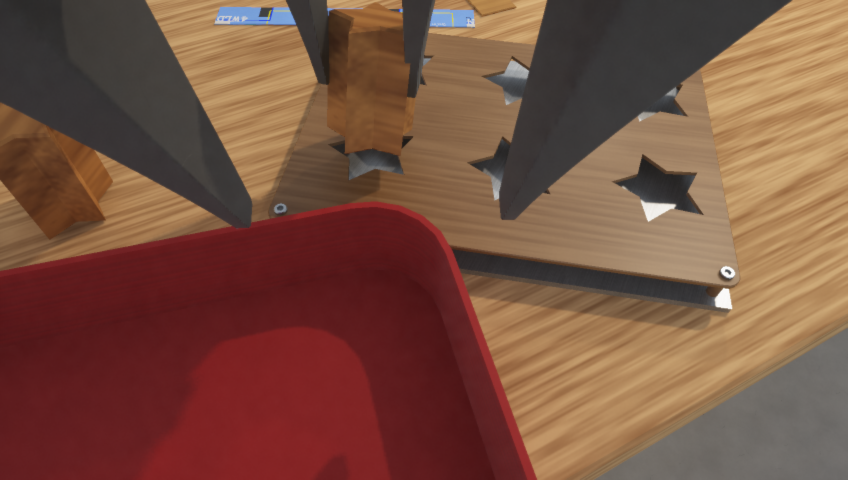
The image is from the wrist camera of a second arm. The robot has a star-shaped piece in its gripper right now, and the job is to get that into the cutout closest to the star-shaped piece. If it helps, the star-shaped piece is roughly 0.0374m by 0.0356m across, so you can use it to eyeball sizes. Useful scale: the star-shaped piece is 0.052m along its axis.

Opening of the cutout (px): (372, 150)
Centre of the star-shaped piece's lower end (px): (370, 137)
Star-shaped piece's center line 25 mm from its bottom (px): (374, 83)
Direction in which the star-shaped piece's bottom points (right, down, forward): [-0.11, 0.77, 0.63]

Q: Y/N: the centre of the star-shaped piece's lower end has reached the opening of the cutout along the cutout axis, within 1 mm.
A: No
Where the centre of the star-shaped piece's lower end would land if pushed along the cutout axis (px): (371, 152)
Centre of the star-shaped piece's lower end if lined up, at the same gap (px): (371, 134)

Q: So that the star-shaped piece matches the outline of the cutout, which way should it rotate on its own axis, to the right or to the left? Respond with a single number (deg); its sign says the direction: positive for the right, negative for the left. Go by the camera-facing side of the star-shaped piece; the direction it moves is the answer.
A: 2

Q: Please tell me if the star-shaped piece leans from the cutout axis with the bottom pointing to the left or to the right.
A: Left

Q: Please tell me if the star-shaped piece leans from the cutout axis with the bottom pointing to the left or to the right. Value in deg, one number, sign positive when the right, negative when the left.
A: -7

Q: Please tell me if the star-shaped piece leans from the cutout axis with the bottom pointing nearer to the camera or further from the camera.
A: Nearer
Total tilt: 15°
